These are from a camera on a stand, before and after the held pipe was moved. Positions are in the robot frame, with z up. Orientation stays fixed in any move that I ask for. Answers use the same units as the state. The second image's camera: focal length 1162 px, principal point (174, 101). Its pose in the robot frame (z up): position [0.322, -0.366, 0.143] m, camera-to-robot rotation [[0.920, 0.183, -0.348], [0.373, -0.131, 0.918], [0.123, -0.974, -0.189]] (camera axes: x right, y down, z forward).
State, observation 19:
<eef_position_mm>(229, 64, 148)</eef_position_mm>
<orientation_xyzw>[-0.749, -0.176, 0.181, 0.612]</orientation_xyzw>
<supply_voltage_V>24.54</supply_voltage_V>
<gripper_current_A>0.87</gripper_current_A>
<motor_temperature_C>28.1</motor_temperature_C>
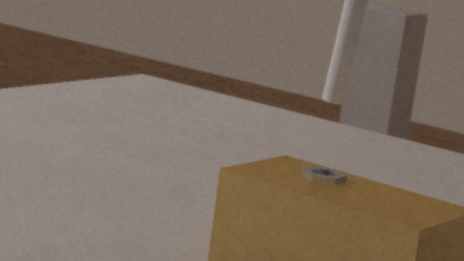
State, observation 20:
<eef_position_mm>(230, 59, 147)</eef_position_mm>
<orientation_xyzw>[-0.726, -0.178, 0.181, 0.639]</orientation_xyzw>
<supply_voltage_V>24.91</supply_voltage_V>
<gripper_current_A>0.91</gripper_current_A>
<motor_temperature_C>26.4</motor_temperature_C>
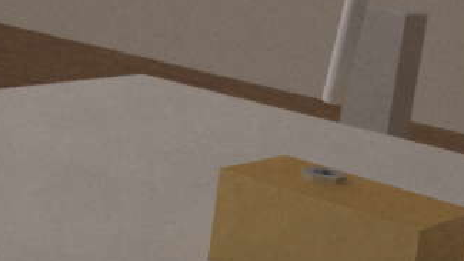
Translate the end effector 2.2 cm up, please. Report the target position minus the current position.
(0, 0, 22)

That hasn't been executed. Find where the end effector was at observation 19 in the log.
(229, 64, 148)

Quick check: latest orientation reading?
[-0.726, -0.178, 0.181, 0.639]
